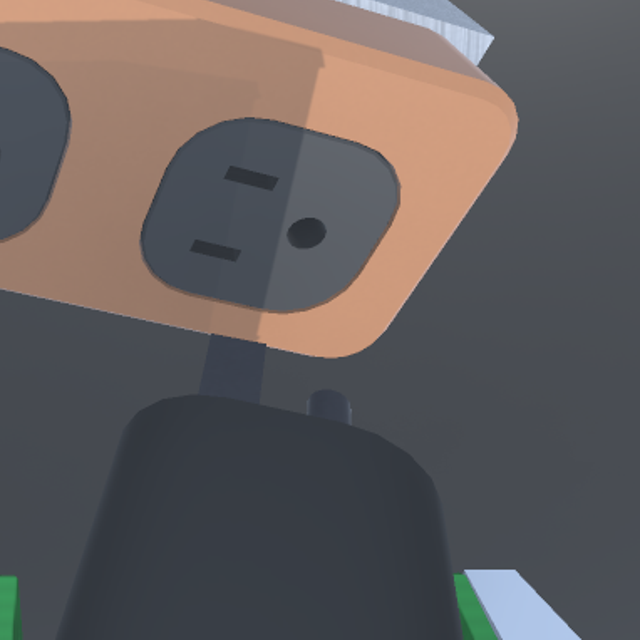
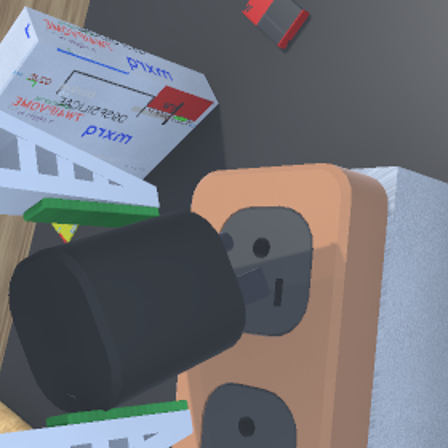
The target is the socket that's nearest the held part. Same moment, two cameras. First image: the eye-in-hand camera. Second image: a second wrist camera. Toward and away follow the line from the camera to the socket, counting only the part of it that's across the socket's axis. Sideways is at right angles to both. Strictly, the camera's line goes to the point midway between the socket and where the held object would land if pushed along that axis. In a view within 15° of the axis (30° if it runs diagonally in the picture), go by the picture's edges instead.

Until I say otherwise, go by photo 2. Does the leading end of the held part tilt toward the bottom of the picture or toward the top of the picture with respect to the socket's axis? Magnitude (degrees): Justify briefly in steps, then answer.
Leading end at (235, 266)
50 mm back along its center line: (63, 334)
If it were straight, that would be at (57, 247)
The difference has a component of 85.9 px toward the bottom of the picture
At about 5.6 px/mm, that's 85.9 / 5.6 = 15.3 mm
Its tail end leans asin(15.3 / 50) = 18° that way, so its leading end points toward the top of the picture
=> 18° up

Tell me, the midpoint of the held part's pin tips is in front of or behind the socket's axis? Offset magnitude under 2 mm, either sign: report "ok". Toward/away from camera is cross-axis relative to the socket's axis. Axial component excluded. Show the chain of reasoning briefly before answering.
Photo 2: leading end at (235, 266), socket at (259, 270)
Photo 1: leading end at (277, 391), socket at (267, 224)
Let g be the gap along the axis, d the offset away from photo 2's camera, and s the offset downward in photo 2
s ≈ -0.5 mm
In photo 2 it looks 5.4 mm out along the axis: 0.6 g + 0.8 d = 5.4
In photo 1 it looks 19.0 mm out along the axis: 0.64 g - 0.58 d - 0.51 s = 19.0
Solving: g = 21.1 mm, d = -9.1 mm
=> In front

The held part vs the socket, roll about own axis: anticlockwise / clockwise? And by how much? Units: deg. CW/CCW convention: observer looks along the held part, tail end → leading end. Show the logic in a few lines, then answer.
Across its leading end, its midline runs from (223, 232) to (248, 300)
Matched to the socket, that would run from (231, 230) to (239, 300)
So it's rolled about 17° anticlockwise
=> 17° anticlockwise
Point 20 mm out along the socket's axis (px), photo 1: (306, 330)
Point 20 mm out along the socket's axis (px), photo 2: (208, 265)
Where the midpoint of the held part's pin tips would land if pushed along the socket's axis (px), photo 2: (289, 271)
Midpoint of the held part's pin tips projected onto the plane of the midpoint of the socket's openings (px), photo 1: (242, 273)

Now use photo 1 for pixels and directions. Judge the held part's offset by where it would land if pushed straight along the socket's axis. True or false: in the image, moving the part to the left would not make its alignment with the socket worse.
False

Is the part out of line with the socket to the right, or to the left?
left
